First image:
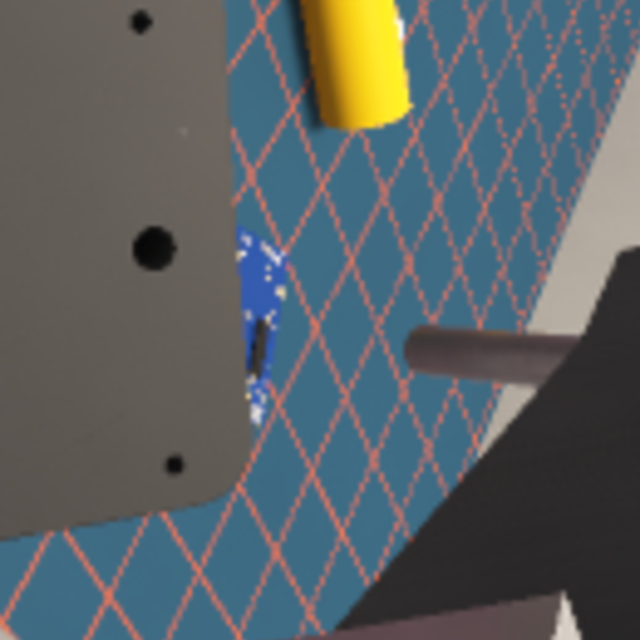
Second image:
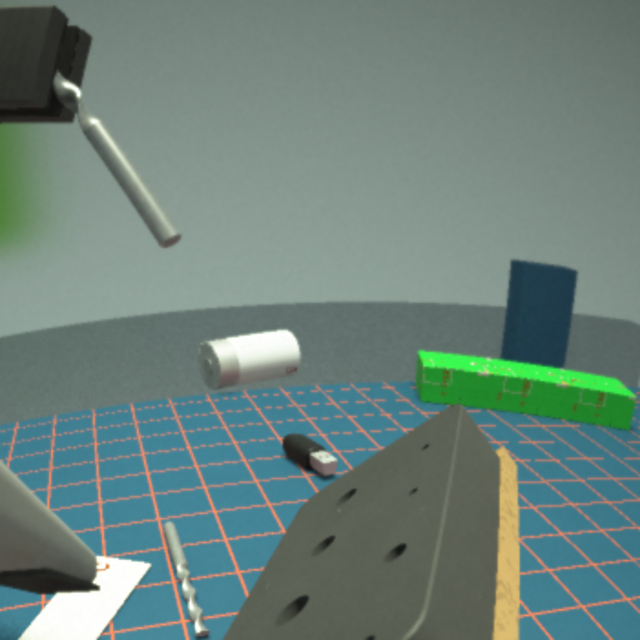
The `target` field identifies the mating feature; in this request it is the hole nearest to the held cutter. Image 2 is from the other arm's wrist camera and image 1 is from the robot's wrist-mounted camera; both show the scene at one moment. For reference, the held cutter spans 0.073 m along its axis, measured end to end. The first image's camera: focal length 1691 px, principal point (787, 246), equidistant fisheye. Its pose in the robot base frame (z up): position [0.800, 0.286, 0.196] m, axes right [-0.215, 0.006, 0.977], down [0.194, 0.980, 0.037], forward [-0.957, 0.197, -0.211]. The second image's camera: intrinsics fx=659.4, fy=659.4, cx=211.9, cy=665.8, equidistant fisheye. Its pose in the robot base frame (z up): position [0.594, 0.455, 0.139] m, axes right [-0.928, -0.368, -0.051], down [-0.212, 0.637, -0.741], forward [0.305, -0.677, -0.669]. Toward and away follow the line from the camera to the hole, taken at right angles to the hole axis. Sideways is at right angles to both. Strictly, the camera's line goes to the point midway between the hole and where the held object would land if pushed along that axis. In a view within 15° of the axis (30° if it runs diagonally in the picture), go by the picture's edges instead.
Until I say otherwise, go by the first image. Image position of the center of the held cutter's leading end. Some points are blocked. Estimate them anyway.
(422, 349)
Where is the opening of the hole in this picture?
(154, 249)
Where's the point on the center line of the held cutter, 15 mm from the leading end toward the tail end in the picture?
(506, 357)
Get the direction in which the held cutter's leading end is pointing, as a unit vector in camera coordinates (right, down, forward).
[-0.69, 0.00, 0.73]
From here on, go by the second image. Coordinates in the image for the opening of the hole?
(395, 553)
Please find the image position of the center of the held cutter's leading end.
(172, 242)
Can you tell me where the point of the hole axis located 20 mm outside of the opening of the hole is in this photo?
(338, 482)
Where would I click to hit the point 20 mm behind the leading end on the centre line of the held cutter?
(123, 170)
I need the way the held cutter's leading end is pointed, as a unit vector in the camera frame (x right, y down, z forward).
[0.50, 0.82, 0.29]
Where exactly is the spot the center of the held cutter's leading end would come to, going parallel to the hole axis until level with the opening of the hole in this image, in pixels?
(425, 532)
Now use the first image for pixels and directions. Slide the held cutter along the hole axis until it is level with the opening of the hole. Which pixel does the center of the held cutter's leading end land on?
(206, 227)
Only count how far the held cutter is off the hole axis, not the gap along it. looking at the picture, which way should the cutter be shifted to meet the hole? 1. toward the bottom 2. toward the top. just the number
1
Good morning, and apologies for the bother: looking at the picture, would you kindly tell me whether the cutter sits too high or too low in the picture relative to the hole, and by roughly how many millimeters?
Too high, by 6.4 mm
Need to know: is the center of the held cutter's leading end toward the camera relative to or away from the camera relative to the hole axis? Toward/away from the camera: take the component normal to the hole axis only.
Away
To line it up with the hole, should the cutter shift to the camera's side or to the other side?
the camera's side
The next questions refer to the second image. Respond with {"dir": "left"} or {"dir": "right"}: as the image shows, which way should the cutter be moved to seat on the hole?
{"dir": "left"}
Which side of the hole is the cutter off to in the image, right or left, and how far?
Right, 8.0 mm
